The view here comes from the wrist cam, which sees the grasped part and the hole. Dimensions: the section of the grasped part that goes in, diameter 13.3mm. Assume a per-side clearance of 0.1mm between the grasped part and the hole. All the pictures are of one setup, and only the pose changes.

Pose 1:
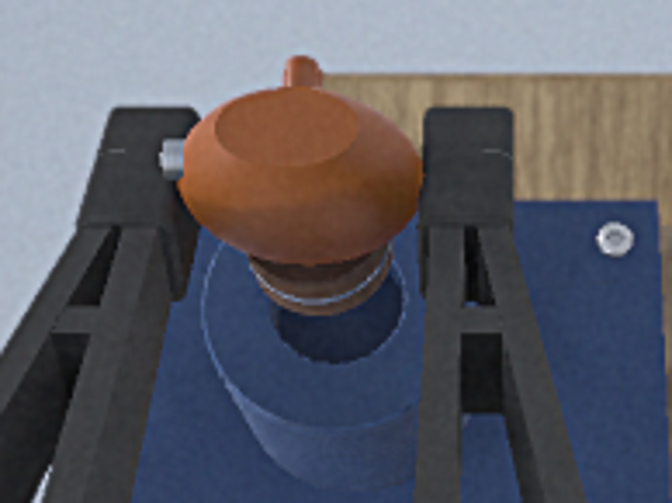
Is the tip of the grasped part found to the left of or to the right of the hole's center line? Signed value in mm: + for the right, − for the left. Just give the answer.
0
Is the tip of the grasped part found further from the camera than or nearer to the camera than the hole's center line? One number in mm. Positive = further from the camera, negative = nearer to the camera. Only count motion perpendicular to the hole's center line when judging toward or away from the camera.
0
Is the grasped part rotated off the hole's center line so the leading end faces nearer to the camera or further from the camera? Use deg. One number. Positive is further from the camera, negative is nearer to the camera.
0.0
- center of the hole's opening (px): [337, 298]
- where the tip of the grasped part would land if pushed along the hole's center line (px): [337, 298]

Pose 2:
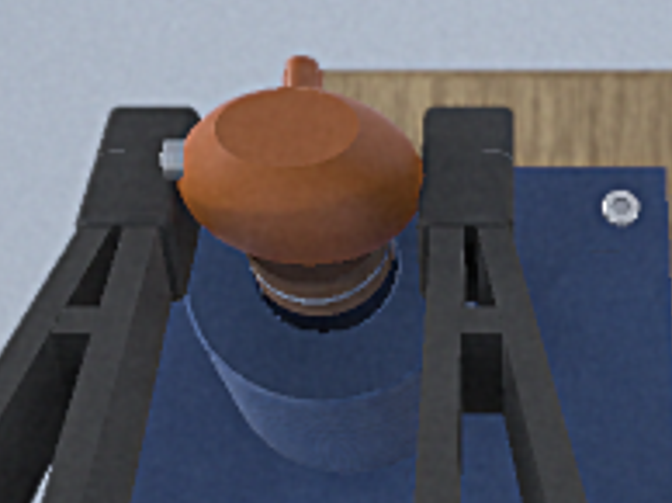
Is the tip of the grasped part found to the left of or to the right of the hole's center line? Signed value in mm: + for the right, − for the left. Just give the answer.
0
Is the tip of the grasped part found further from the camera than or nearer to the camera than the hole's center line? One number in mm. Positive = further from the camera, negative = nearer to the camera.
0
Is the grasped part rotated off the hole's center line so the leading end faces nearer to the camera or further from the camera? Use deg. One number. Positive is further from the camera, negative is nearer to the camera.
0.0
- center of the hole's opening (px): [326, 263]
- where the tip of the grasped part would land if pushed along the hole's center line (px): [326, 263]
